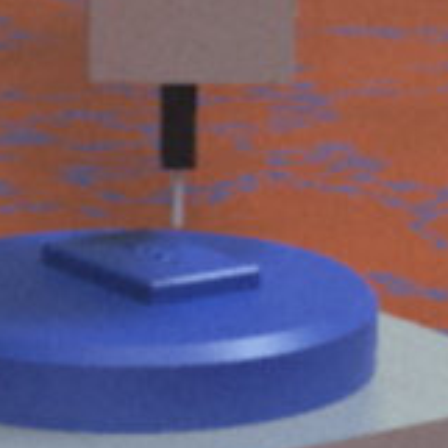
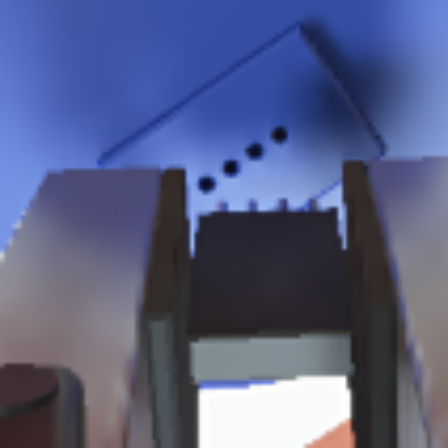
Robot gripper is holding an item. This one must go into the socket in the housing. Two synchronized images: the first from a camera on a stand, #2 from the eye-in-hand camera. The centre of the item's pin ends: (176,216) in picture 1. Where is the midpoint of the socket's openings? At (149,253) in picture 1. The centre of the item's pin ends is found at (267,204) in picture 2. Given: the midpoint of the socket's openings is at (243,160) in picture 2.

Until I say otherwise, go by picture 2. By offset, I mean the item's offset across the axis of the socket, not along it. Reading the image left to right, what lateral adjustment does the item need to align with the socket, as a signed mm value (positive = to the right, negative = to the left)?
-1.9 mm

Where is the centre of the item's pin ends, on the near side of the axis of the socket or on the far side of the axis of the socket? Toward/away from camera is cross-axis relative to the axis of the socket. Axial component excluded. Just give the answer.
Far side

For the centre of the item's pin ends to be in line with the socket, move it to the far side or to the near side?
Near side

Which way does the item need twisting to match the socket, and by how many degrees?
Counterclockwise, 33°

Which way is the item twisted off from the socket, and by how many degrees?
Clockwise, 33°
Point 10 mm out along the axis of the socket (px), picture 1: (149,158)
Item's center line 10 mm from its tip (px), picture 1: (178,121)
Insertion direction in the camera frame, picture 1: [-0.01, 0.96, 0.29]
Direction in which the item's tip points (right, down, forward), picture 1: [-0.02, 0.96, 0.29]
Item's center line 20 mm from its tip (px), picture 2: (270,297)
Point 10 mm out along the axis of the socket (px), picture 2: (243,198)
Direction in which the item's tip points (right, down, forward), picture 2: [-0.08, -0.41, 0.91]
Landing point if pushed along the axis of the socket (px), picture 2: (266,191)
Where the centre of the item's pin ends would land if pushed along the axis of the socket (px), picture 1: (176,249)
